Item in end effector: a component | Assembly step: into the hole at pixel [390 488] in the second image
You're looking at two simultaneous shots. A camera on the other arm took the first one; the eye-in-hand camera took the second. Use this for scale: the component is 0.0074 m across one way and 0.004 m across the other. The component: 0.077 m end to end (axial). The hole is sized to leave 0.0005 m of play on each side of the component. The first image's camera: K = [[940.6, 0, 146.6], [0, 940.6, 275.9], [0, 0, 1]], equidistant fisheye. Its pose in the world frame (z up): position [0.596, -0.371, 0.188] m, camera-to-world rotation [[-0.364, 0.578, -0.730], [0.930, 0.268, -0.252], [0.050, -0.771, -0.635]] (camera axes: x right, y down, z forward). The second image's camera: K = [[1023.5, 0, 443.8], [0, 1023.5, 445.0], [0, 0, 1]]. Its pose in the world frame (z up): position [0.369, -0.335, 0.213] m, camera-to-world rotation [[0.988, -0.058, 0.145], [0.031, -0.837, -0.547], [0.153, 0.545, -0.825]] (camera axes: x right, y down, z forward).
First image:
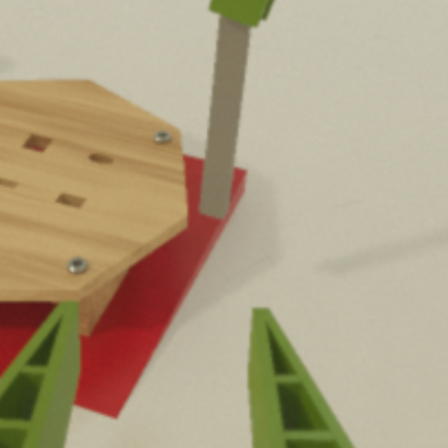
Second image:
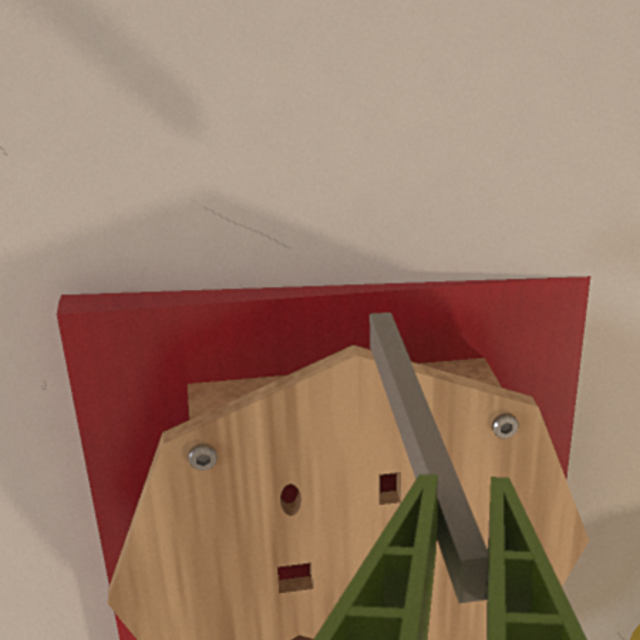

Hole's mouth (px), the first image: [70, 200]
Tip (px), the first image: [213, 213]
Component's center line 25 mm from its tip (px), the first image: [222, 140]
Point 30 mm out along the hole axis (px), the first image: [67, 116]
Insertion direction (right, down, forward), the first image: [-0.02, 0.72, 0.69]
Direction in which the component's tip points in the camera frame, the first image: [-0.05, 0.73, 0.68]
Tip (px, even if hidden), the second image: [380, 329]
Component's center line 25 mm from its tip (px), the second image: [403, 391]
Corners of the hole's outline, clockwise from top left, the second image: [378, 474], [401, 471], [401, 502], [378, 505]
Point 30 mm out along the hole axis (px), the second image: [419, 575]
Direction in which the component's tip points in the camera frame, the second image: [-0.21, -0.52, 0.82]
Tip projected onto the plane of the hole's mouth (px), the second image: [374, 315]
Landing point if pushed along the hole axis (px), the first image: [212, 230]
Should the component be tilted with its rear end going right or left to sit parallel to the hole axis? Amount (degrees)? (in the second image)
0.9 deg right
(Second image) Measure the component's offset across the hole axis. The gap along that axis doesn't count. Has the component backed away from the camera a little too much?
No
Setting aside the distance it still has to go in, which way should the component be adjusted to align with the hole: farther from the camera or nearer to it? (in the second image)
Farther
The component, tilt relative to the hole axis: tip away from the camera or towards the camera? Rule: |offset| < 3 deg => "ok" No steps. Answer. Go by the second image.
ok
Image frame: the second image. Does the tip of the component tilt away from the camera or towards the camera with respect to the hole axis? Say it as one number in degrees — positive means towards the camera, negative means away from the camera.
-1.5
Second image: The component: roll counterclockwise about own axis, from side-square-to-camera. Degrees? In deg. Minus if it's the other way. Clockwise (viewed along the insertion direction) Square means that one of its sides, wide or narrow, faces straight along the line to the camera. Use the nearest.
-18.3
